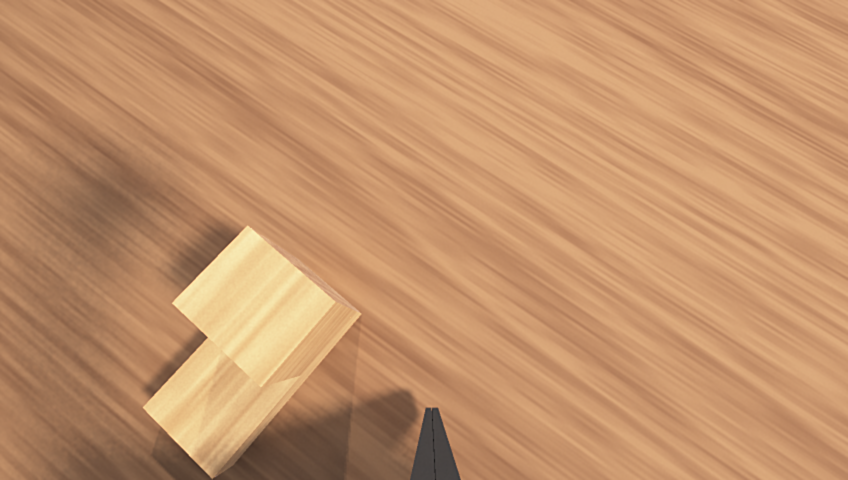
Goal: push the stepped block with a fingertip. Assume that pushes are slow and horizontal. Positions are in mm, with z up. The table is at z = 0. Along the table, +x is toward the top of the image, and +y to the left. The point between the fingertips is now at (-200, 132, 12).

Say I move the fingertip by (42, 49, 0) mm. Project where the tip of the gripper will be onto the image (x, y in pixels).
(307, 301)

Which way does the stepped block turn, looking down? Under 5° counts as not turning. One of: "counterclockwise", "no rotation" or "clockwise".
counterclockwise

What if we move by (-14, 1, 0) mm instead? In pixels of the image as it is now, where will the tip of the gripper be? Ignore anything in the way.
(428, 459)

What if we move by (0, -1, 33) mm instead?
(439, 437)
